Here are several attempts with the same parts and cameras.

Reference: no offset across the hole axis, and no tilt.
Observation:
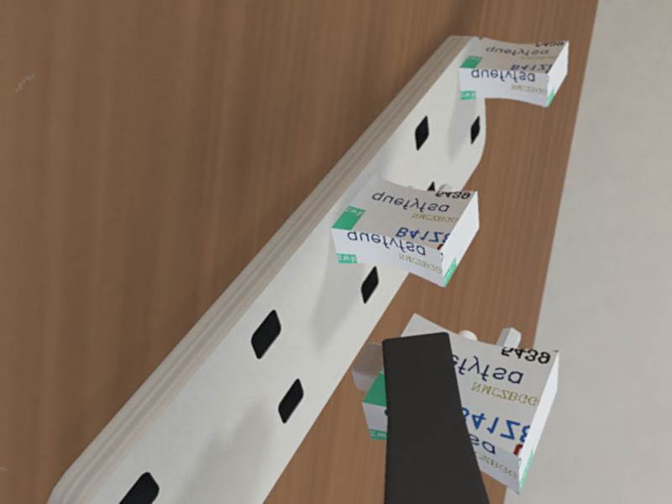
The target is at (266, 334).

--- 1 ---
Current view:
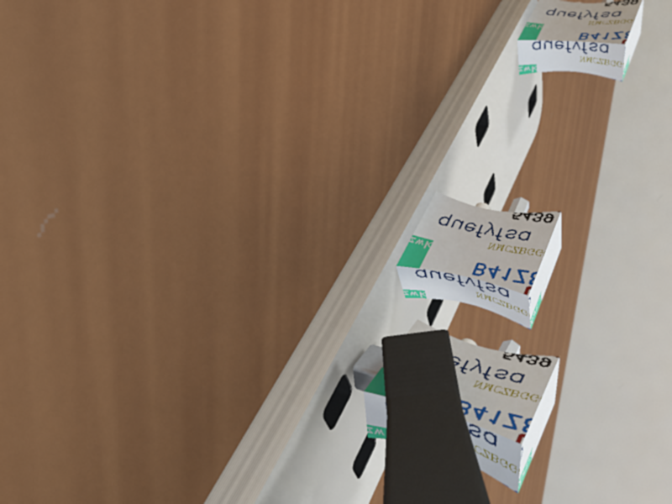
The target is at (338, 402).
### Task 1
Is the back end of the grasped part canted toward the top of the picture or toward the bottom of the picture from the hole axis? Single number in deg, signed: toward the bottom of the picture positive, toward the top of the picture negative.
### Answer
0.0
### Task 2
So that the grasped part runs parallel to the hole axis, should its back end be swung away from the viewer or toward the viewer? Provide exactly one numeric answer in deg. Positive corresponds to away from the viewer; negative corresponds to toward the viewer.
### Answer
-0.1
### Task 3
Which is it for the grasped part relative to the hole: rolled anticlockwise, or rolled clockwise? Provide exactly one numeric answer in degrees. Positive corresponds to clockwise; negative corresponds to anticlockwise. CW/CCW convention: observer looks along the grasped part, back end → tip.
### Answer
19.2
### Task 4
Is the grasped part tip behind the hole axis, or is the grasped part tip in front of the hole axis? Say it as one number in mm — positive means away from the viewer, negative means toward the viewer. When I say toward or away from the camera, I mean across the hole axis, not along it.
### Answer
3
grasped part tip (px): (363, 366)

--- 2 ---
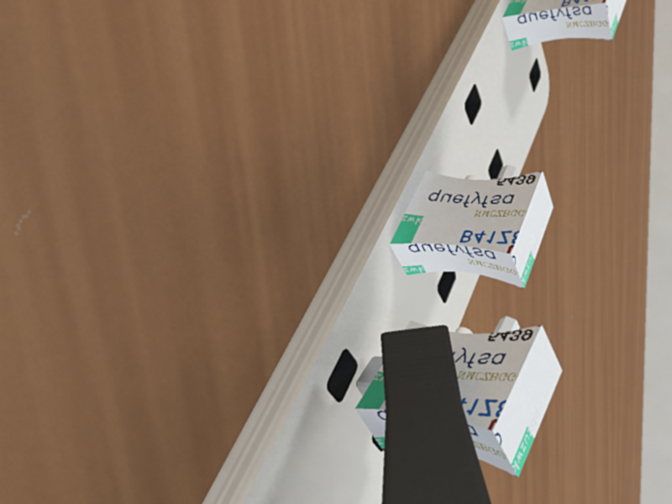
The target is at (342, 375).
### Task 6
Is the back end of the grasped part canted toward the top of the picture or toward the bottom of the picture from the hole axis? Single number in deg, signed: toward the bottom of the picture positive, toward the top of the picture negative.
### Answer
-4.7
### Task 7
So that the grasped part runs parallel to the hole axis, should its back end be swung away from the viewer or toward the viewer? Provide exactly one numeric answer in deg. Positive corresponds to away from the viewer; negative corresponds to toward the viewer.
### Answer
8.8
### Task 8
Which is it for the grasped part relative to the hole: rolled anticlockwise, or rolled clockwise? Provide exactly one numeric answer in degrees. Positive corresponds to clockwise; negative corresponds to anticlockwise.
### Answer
11.1
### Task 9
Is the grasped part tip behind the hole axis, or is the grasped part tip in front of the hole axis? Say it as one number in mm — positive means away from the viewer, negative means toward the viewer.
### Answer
2
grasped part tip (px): (370, 379)

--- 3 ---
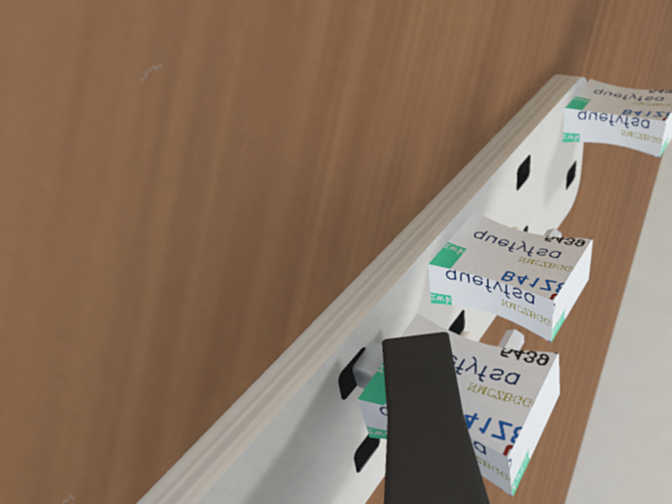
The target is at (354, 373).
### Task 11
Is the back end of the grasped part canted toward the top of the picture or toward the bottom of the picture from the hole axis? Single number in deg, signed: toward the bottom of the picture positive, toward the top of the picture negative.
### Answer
-2.8
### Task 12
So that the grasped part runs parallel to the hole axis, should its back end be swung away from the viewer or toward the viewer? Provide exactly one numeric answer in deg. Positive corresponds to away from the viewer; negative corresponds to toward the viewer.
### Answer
1.2
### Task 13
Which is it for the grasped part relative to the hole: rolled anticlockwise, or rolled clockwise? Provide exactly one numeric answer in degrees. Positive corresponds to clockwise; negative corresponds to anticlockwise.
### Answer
-4.6
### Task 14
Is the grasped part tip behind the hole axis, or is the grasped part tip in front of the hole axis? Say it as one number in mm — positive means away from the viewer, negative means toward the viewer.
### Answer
2
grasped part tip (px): (365, 363)

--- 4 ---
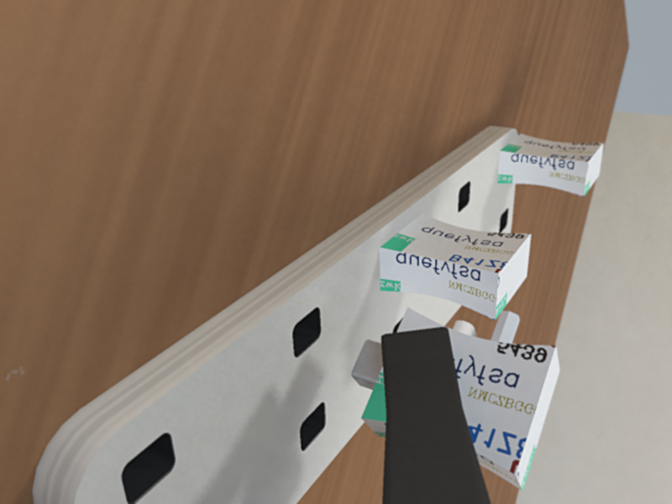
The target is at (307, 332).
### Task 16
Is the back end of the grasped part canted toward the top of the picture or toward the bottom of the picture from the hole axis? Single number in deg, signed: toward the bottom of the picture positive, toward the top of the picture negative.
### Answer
0.0
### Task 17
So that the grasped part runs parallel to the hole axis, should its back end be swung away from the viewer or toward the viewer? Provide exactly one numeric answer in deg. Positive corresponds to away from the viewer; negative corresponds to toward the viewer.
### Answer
0.0
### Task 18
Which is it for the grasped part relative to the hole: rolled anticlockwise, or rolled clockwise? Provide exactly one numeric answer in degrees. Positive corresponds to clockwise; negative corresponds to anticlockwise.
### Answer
-35.3
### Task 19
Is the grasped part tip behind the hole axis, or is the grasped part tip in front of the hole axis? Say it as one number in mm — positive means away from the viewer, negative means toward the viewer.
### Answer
7
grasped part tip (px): (362, 362)

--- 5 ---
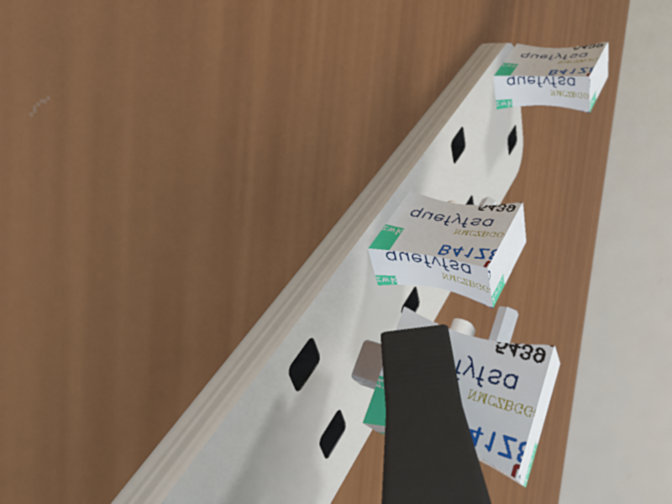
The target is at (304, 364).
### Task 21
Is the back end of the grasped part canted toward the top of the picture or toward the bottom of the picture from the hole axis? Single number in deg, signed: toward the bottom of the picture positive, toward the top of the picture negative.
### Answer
1.9
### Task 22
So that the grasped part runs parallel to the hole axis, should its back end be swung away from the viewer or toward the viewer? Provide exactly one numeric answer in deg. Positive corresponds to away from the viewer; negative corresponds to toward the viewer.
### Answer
-3.4
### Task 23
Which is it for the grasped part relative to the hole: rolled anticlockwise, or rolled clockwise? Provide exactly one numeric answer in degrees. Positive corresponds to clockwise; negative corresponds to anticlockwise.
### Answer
-25.1
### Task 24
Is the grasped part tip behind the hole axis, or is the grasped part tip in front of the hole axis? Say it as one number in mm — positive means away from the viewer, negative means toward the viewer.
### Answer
3
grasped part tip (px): (362, 361)
